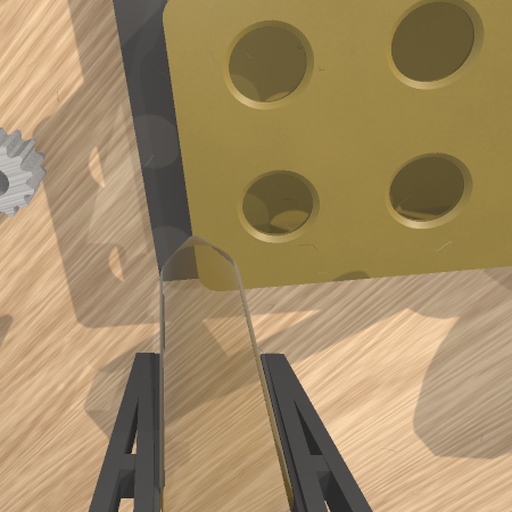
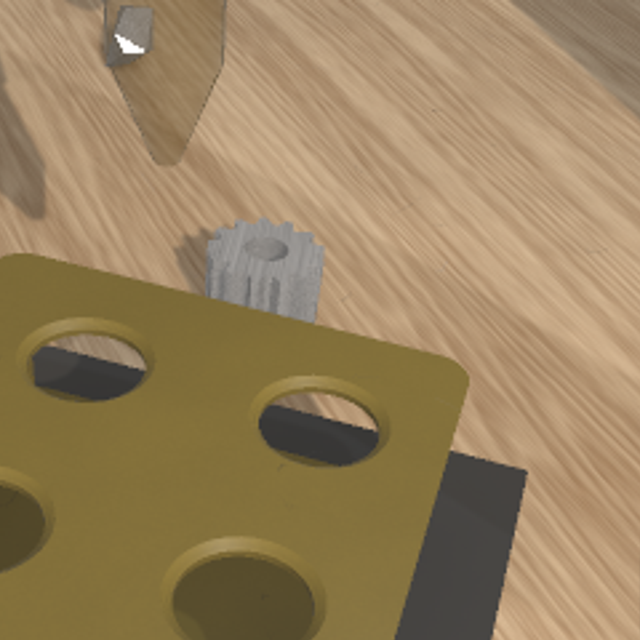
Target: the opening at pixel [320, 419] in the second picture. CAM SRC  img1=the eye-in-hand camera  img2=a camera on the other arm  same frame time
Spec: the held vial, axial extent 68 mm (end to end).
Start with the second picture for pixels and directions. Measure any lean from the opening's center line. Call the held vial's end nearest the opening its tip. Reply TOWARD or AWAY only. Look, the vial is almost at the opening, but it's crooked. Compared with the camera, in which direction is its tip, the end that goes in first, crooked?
AWAY

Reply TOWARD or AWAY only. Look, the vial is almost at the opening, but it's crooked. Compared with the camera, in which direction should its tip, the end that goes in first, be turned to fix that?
TOWARD

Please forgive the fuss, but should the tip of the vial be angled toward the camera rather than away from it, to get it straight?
Yes

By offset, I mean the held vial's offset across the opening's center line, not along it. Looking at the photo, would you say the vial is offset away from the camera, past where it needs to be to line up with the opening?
Yes

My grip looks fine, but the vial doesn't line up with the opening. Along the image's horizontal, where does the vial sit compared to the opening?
To the left of it.

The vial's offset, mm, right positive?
-28.4 mm

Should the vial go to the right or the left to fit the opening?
It should go to the right.
